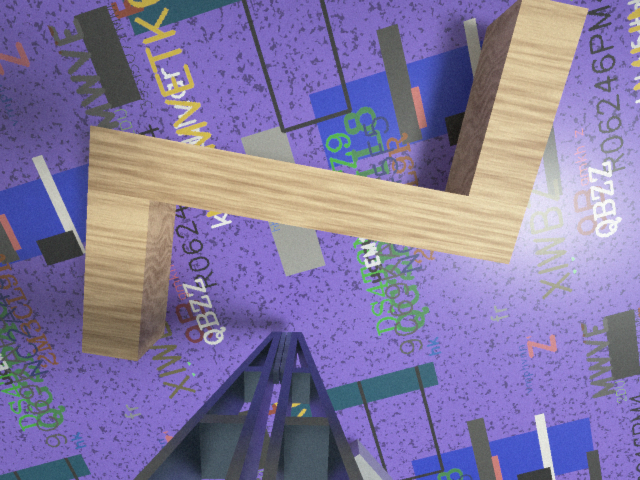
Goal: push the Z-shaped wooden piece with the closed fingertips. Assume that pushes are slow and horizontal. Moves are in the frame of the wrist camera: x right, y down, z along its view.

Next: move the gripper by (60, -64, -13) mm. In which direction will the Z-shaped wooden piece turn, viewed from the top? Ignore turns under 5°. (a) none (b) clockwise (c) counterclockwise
c
